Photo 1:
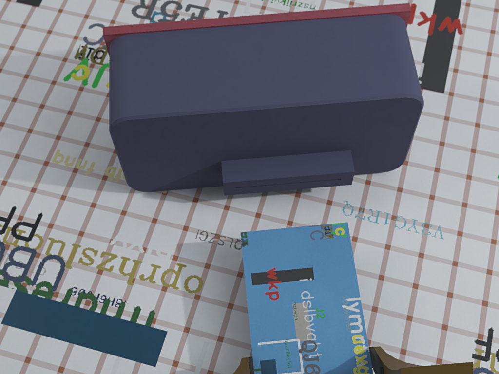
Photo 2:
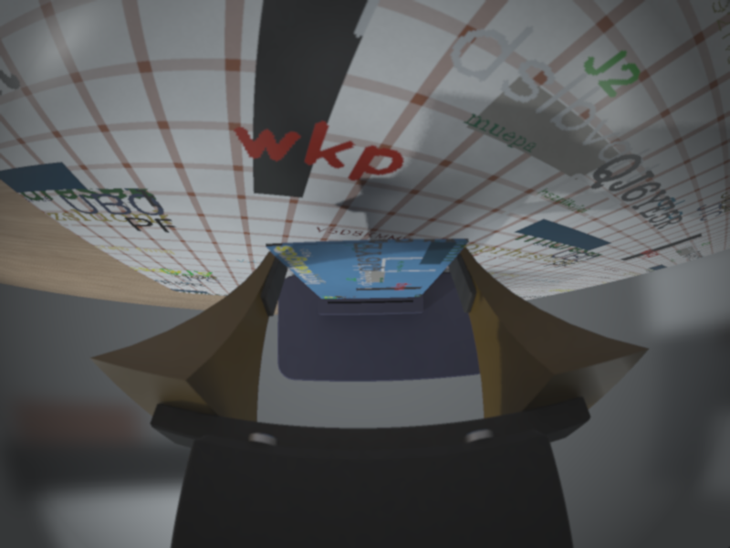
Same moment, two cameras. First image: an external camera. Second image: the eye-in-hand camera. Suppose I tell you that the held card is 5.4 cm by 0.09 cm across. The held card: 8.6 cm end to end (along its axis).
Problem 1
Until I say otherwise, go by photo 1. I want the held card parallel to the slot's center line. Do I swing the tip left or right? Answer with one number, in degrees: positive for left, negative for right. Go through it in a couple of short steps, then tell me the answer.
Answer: Tip at (294, 227)
50 mm back along its center line: (307, 324)
If it were straight, that would be at (306, 323)
The difference has a component of 0.7 px right
At about 2.13 px/mm, that's 0.7 / 2.13 = 0.3 mm
Its rear end leans asin(0.3 / 50) = 0° that way
Answer: 0
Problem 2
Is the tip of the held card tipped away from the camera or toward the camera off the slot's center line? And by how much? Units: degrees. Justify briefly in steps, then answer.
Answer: If it were straight, the held card would be seen about 65° from end-on
It's seen about 67° from end-on
Its rear end leans 67 - 65 = 2° away from the camera, so its tip points toward the camera
Answer: 2° toward
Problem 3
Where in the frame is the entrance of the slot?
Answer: (288, 183)
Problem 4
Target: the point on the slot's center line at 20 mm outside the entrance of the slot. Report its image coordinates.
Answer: (292, 218)
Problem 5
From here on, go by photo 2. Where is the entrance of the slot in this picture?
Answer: (370, 302)
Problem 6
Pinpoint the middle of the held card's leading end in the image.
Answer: (370, 297)
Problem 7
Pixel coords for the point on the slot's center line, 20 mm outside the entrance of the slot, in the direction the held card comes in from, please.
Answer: (370, 298)
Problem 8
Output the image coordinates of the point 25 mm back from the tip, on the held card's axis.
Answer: (369, 288)
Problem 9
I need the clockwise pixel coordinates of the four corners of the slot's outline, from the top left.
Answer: (329, 301), (412, 299), (412, 302), (329, 303)
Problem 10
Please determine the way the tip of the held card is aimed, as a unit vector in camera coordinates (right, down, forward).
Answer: [0.04, 0.26, 0.97]
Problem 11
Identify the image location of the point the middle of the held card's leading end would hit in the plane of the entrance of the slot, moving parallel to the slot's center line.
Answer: (370, 302)
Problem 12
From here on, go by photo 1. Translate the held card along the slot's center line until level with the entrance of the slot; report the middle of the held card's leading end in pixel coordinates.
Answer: (288, 183)
